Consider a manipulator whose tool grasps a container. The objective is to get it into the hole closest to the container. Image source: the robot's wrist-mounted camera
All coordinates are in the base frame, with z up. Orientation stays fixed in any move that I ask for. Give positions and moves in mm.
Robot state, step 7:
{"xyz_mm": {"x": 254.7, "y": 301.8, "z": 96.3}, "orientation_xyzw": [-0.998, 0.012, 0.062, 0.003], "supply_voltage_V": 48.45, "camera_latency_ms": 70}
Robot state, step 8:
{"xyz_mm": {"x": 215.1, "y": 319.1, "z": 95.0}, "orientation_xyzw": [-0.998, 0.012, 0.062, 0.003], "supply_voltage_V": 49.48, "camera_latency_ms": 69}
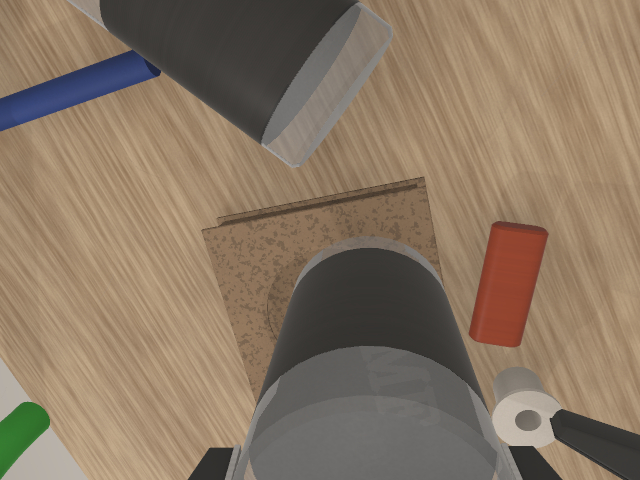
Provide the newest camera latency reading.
69 ms
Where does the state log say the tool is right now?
{"x": 215.1, "y": 319.1, "z": 95.0}
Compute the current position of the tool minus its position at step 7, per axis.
{"x": -39.6, "y": 17.3, "z": -1.3}
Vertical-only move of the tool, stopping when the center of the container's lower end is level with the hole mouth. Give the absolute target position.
{"x": 215.1, "y": 319.1, "z": 78.7}
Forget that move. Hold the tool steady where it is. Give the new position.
{"x": 215.1, "y": 319.1, "z": 95.0}
